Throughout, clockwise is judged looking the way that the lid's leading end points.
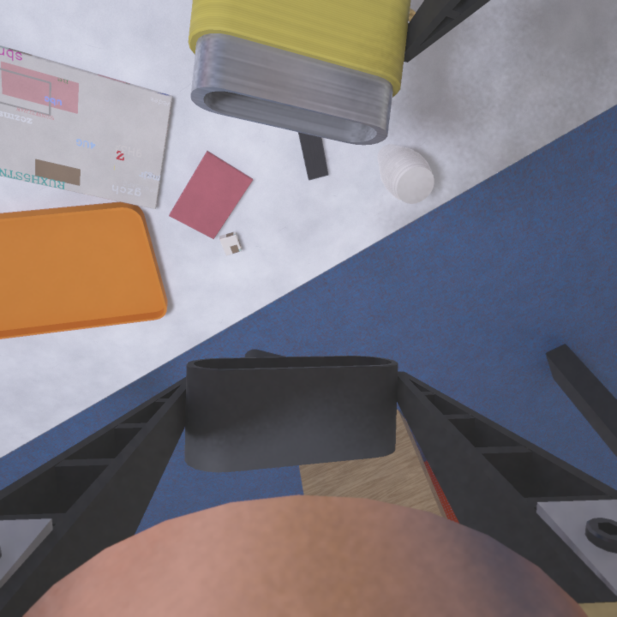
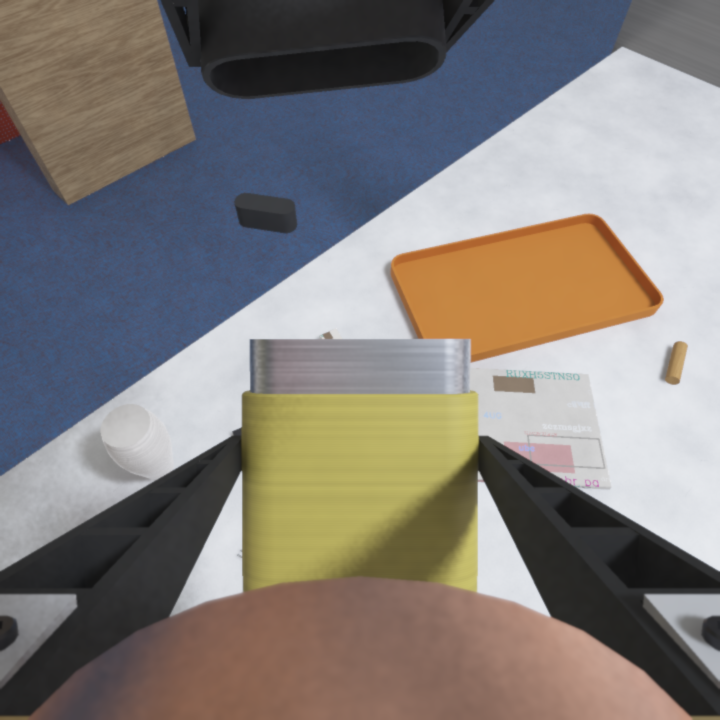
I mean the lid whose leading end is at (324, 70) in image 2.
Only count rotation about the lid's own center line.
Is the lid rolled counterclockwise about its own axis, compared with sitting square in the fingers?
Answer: No
